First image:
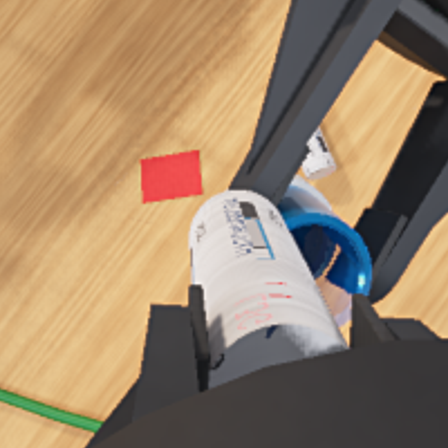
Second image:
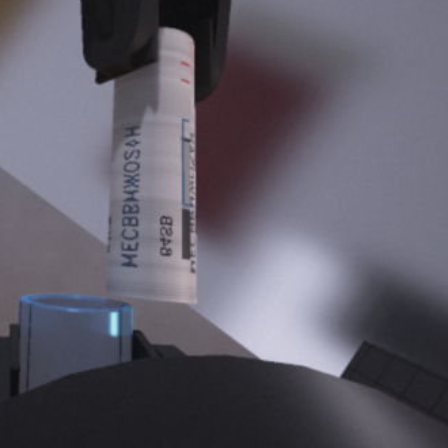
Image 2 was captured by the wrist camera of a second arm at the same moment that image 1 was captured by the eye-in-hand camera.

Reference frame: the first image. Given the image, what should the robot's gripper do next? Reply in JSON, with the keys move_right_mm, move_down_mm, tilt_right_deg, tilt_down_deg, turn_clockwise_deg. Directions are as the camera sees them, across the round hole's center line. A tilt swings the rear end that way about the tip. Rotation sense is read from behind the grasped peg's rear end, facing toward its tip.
{"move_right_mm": 15.2, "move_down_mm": 7.6, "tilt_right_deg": 4, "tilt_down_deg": -2, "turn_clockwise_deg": 0}
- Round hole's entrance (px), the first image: (313, 274)
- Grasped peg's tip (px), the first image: (237, 239)
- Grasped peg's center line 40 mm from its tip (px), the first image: (263, 328)
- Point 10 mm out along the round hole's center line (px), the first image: (328, 292)
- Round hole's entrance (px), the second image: (75, 301)
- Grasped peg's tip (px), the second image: (149, 298)
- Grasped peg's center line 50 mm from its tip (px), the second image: (153, 86)
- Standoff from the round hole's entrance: 1.1 mm
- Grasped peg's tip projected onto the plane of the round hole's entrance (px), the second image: (149, 303)
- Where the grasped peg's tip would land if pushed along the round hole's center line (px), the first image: (237, 237)
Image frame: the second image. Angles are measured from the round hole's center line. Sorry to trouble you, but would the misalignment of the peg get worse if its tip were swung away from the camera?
No
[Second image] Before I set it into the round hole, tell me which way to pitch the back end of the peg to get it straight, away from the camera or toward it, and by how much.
Toward the camera by 4.3°
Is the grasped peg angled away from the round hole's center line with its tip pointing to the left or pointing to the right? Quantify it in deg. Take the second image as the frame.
Left, 1.6 degrees
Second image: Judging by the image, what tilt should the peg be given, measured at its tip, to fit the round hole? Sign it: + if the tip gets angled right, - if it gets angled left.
1.6°
